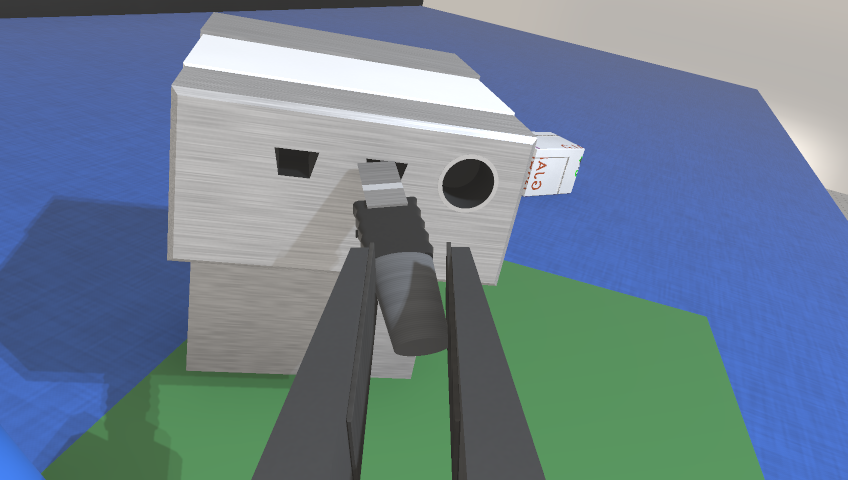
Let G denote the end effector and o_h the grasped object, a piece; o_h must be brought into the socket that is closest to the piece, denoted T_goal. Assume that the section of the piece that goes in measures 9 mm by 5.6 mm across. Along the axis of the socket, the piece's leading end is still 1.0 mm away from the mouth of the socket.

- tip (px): (375, 171)
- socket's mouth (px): (385, 174)
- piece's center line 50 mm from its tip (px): (415, 321)
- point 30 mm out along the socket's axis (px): (404, 228)
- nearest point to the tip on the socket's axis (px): (385, 175)
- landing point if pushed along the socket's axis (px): (375, 170)
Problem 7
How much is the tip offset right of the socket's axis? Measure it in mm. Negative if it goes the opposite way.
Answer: -2
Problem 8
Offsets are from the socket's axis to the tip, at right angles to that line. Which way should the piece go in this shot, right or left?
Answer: It should go right.
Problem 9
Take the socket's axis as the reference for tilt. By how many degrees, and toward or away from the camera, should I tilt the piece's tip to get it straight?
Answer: 12 degrees, away from the camera.
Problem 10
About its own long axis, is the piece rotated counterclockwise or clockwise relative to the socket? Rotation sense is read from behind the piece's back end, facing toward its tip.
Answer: counterclockwise
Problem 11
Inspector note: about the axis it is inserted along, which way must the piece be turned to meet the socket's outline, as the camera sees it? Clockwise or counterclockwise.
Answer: clockwise
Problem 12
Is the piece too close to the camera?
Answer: Yes.
